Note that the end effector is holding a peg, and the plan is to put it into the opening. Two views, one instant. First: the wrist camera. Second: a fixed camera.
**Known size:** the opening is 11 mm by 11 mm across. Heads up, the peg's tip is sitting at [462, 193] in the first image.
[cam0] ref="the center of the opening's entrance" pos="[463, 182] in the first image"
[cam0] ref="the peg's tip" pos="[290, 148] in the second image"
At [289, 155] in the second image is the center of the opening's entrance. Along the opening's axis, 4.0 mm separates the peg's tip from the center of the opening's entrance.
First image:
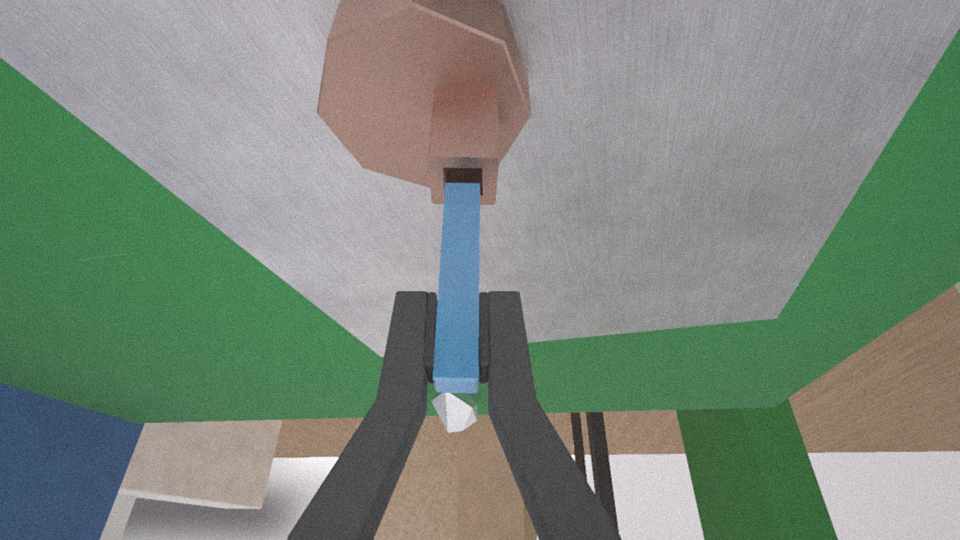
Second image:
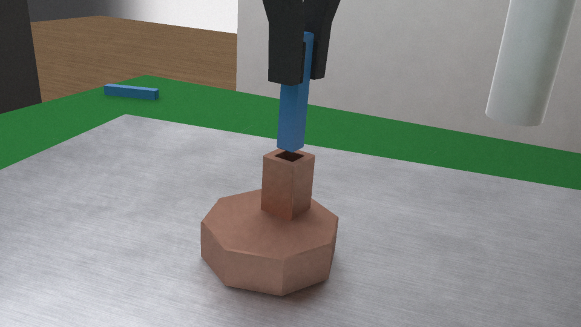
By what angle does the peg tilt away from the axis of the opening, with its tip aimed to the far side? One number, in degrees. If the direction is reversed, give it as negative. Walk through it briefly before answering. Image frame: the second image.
If it were straight, the peg would be seen about 69° from end-on
It's seen about 69° from end-on
Its rear end leans 69 - 69 = 0°
Answer: 0
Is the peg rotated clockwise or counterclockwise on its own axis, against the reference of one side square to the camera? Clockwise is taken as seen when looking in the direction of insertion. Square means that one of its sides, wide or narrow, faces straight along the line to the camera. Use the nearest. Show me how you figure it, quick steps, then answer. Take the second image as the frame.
Across its tip, its midline runs from [283, 145] to [297, 150]
Square to the camera, that would run from [281, 147] to [298, 148]
So it's rolled about 32° clockwise
Answer: clockwise
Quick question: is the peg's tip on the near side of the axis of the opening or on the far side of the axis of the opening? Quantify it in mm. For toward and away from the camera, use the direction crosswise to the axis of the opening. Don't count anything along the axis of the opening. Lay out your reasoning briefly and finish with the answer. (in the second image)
The second image: tip at [290, 148], opening at [289, 155]
The first image: tip at [462, 193], opening at [463, 182]
Let g be the gap along the axis, d the offset away from the second image's camera, and s the offset to the right in the second image
s ≈ 0.0 mm
In the second image it looks 3.7 mm out along the axis: 0.93 g + 0.37 d = 3.7
In the first image it looks 0.0 mm across the axis (right is positive): 0.82 d + 0.57 s = 0.0
Solving: g = 4.0 mm, d = 0.0 mm
Answer: 0.0 mm
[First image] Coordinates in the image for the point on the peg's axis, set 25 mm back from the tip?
[460, 268]
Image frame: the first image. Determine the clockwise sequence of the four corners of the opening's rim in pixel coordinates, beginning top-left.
[443, 168], [482, 168], [481, 195], [445, 195]
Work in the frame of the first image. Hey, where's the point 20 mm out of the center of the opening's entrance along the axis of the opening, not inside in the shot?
[461, 238]
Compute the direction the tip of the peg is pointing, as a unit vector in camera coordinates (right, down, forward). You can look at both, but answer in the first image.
[0.02, -0.86, 0.51]
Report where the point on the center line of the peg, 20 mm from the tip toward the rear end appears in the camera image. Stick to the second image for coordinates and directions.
[293, 109]
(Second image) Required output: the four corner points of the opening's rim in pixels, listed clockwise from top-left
[274, 155], [286, 149], [304, 155], [292, 161]
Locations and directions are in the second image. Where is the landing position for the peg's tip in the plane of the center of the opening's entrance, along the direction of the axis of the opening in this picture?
[289, 155]
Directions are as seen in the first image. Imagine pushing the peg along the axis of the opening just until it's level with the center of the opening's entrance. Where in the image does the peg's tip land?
[463, 182]
